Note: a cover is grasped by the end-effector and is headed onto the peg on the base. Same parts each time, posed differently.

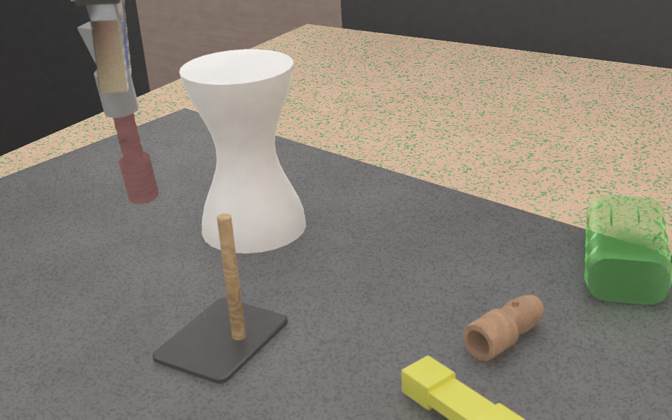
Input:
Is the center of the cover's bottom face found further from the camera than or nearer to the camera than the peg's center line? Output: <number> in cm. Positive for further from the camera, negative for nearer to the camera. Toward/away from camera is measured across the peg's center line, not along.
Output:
0.8
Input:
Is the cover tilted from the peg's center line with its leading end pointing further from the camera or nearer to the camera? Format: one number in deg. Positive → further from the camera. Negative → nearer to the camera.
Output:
4
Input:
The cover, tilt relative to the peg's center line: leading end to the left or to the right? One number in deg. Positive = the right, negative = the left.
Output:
4
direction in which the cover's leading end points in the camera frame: [0.11, 0.85, 0.52]

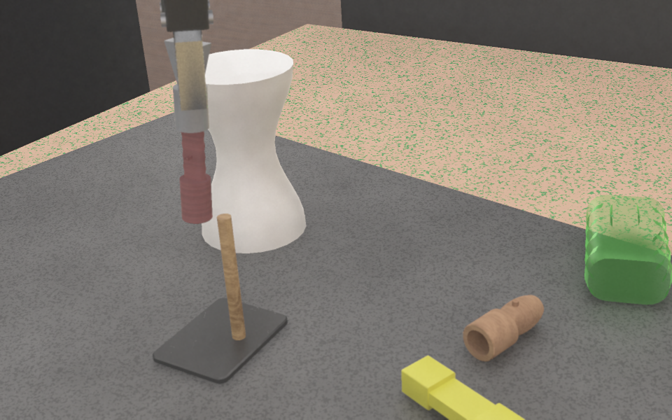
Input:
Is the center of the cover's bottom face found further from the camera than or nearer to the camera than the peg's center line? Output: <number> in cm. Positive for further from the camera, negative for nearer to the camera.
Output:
0.0
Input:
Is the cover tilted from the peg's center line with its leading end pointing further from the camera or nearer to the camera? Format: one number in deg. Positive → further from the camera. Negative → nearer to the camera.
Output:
-2
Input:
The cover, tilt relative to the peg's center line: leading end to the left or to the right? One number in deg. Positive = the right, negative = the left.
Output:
-4
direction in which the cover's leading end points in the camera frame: [-0.02, 0.91, 0.41]

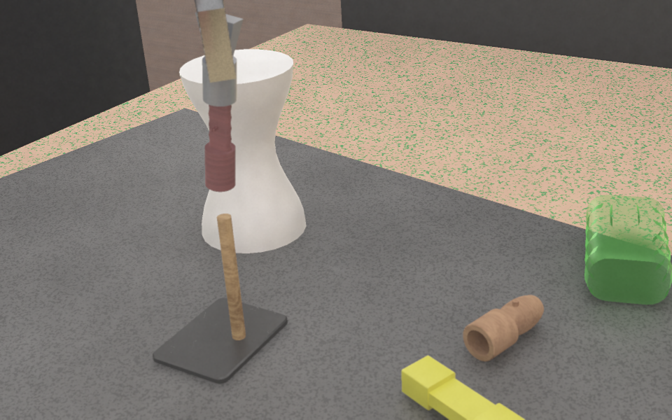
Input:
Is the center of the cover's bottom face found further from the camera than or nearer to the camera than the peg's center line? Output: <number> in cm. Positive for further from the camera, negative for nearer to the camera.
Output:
0.7
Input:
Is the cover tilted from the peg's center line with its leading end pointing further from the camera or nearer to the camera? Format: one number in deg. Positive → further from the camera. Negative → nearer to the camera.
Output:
7
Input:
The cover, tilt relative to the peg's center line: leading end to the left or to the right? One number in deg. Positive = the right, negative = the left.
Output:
-6
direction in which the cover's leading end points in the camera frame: [-0.07, 0.84, 0.54]

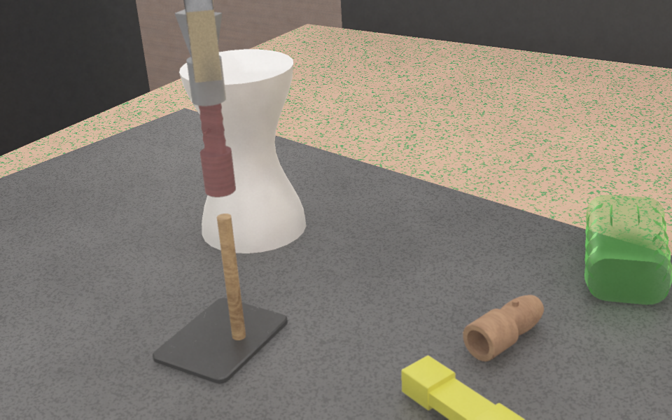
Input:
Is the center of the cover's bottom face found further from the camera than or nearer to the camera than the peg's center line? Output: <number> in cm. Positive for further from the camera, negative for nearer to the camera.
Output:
0.0
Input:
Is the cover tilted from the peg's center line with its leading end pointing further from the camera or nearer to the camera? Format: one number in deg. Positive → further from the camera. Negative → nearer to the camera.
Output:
0
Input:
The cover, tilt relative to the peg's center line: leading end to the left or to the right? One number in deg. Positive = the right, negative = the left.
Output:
0
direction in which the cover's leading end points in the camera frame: [0.05, 0.89, 0.45]

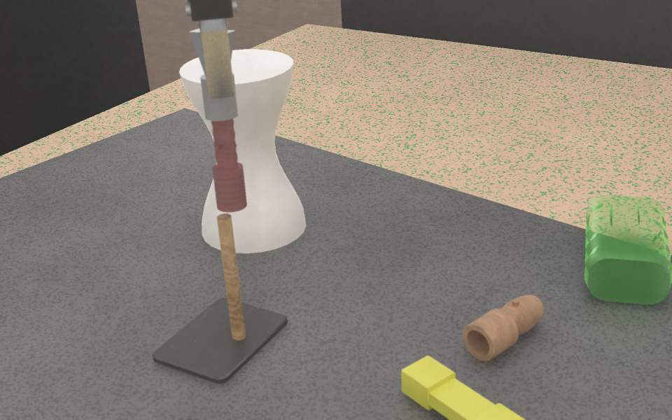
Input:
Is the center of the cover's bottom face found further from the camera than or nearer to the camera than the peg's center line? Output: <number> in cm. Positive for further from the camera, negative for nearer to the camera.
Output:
0.2
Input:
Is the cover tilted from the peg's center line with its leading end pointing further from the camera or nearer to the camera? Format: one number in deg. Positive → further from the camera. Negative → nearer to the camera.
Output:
-4
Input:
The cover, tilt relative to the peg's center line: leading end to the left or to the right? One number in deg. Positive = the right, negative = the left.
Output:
0
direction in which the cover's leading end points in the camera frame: [0.06, 0.92, 0.38]

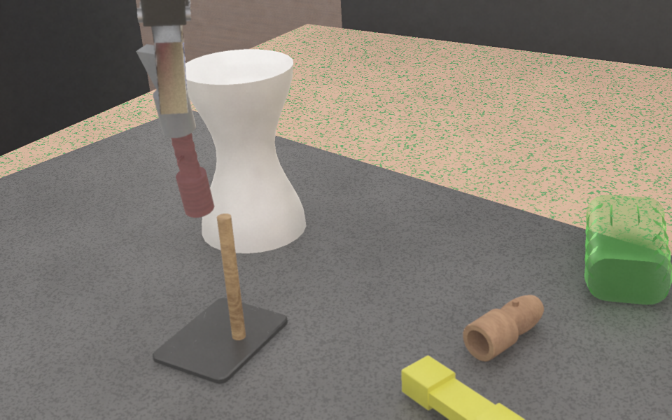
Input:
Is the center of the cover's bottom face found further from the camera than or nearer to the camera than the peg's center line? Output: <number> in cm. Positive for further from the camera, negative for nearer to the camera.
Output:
0.7
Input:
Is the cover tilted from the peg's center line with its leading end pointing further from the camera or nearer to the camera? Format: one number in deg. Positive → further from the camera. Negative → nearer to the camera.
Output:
8
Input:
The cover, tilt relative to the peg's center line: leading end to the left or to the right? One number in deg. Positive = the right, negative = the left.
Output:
5
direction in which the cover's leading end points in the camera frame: [0.11, 0.81, 0.58]

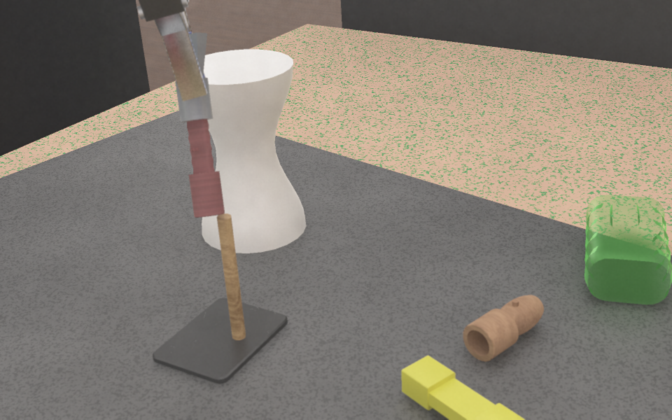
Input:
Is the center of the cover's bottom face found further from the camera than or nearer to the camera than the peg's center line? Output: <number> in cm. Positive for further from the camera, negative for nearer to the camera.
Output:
-0.2
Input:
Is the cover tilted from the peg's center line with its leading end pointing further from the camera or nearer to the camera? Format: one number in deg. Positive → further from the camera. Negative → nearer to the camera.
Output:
-23
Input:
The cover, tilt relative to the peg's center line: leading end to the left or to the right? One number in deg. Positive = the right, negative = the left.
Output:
0
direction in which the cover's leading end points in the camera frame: [0.12, 0.99, 0.07]

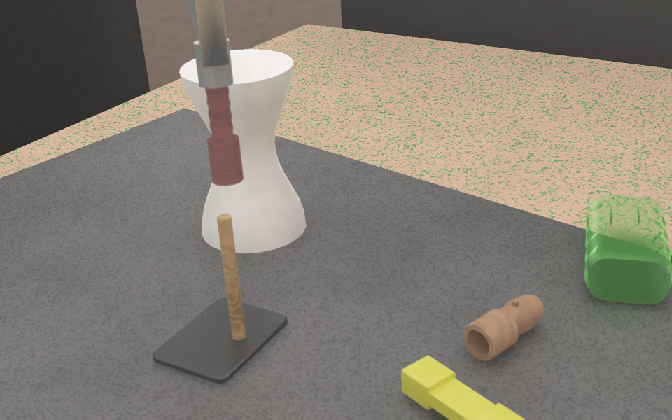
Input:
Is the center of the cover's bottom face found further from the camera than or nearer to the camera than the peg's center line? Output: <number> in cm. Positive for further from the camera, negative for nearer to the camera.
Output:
-0.6
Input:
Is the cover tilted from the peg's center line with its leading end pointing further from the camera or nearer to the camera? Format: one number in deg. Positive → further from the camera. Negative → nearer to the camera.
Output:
-5
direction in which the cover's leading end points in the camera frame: [0.07, 0.93, 0.37]
